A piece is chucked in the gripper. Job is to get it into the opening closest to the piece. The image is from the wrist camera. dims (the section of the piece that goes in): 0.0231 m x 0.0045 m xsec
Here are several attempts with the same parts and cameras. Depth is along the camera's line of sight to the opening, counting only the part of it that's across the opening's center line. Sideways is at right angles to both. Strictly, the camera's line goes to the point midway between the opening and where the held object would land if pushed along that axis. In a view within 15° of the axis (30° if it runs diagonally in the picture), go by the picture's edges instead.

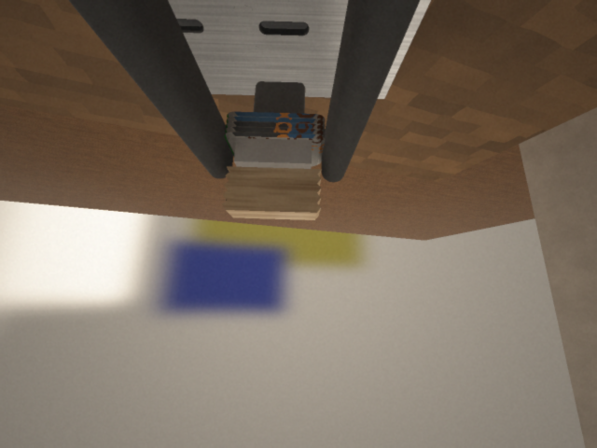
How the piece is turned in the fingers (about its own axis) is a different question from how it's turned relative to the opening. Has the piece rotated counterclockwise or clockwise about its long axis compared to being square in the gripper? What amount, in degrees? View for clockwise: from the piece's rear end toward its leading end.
0°
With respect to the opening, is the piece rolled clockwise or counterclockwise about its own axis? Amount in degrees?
0°
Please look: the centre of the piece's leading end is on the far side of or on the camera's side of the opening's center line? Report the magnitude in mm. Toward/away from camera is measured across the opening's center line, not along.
0 mm
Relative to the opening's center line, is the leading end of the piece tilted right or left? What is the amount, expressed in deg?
0°
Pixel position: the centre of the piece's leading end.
[280, 85]

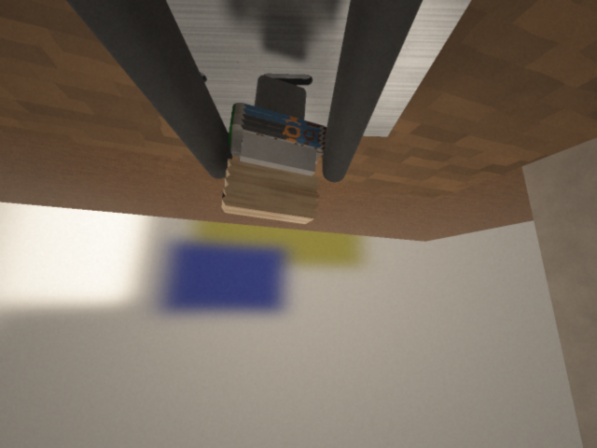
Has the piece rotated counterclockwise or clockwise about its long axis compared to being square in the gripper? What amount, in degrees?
Clockwise, 18°
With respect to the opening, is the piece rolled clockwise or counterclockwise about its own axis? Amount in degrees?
Clockwise, 18°
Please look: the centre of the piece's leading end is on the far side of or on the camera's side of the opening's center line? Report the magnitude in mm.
Camera's side, 6 mm
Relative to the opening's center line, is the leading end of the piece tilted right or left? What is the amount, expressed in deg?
Right, 2°
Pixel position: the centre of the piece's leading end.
[282, 85]

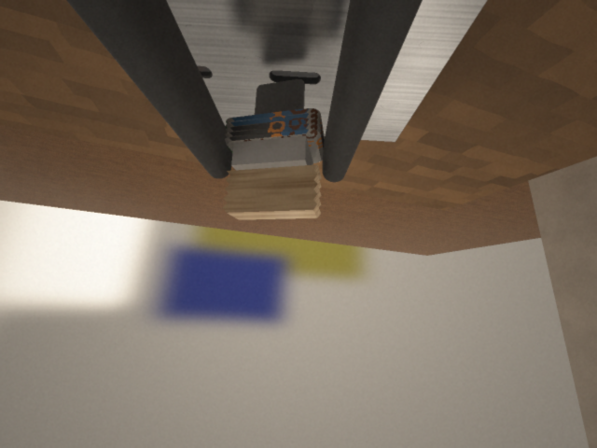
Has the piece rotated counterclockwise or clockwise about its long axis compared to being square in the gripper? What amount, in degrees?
Counterclockwise, 12°
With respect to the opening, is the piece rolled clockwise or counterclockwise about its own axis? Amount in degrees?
Counterclockwise, 12°
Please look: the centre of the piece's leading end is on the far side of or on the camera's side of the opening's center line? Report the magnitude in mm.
Camera's side, 2 mm
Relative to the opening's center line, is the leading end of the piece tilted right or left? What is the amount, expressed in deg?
Left, 2°
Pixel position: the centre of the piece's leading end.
[280, 85]

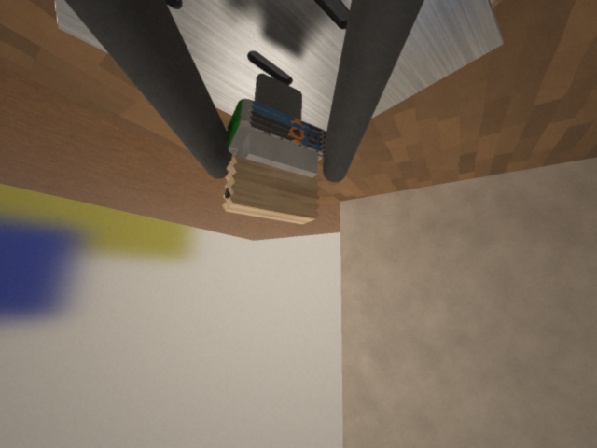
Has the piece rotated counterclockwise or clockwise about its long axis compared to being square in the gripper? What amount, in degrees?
Clockwise, 30°
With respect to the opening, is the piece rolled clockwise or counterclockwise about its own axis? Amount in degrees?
Counterclockwise, 11°
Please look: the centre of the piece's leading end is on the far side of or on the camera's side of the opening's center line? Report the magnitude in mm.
Camera's side, 3 mm
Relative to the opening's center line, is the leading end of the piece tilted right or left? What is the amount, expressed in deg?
0°
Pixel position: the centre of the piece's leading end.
[280, 85]

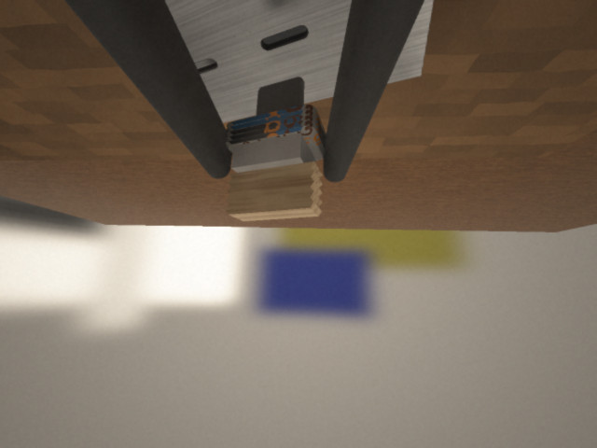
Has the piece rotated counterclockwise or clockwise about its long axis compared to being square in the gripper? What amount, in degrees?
Counterclockwise, 20°
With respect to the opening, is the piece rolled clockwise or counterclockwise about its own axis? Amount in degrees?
0°
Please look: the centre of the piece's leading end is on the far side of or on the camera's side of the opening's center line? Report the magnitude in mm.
0 mm
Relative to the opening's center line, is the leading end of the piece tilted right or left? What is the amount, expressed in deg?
0°
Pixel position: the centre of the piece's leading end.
[280, 85]

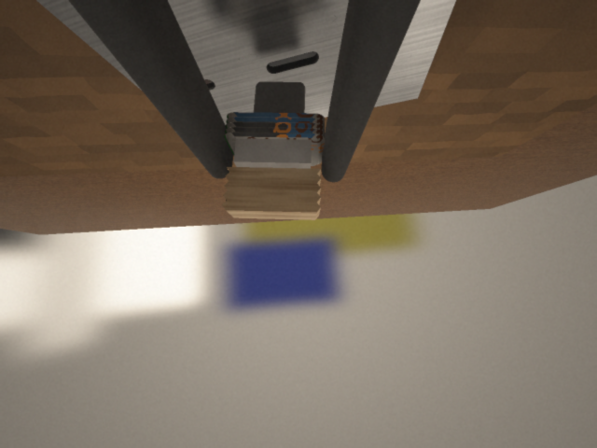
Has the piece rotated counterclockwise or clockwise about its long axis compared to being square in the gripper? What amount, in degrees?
Counterclockwise, 1°
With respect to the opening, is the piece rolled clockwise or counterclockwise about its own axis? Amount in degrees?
Clockwise, 11°
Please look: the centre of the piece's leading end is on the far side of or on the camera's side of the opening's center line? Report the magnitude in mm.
Far side, 2 mm
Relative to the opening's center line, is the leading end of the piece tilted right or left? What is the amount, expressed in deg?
Right, 6°
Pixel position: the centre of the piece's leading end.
[280, 85]

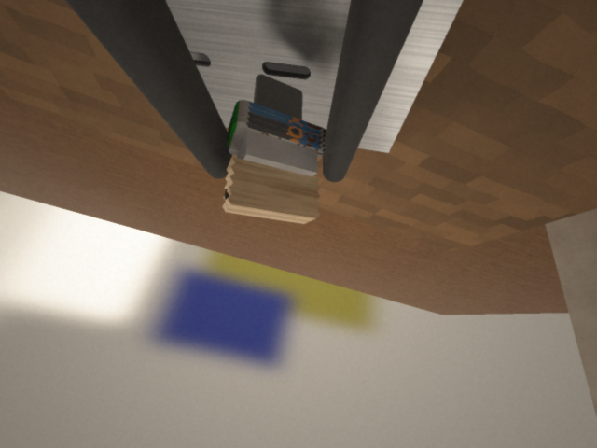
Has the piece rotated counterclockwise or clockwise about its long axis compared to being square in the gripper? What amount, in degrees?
Clockwise, 26°
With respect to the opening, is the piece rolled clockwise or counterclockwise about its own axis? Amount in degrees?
Clockwise, 28°
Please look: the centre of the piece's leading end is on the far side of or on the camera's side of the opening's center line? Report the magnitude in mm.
Camera's side, 3 mm
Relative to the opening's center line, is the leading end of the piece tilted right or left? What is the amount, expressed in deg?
Left, 14°
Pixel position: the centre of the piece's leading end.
[280, 85]

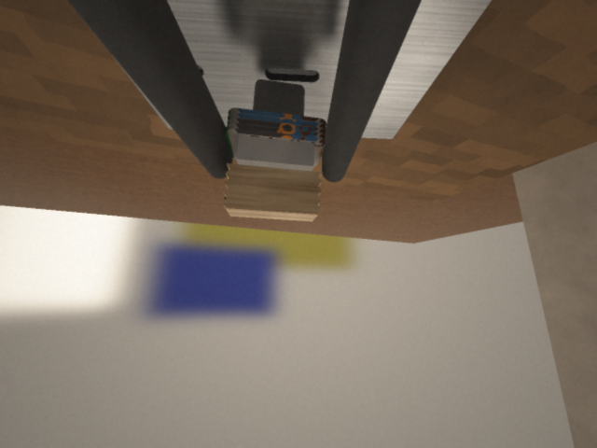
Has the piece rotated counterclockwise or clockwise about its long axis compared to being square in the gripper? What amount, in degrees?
Clockwise, 8°
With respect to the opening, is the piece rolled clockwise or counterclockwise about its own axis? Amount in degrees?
Clockwise, 5°
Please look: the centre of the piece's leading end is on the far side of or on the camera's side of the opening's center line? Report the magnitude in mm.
Far side, 2 mm
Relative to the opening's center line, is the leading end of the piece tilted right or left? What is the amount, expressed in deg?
0°
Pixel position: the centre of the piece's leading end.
[280, 85]
